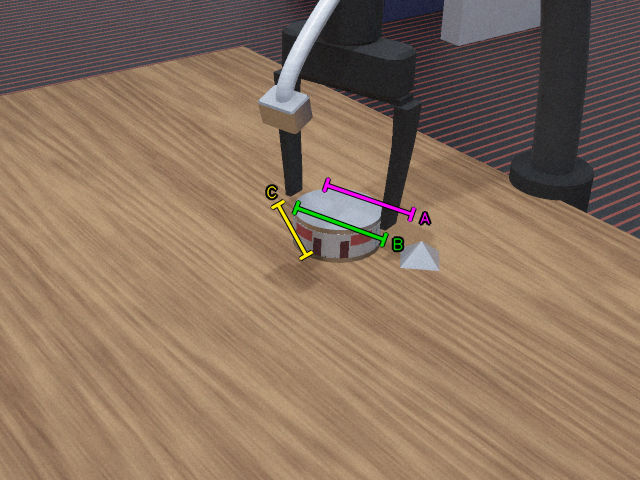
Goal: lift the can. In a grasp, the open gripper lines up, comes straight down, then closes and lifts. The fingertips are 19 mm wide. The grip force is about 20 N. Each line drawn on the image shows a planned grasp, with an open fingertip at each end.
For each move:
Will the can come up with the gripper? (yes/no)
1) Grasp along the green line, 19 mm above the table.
yes
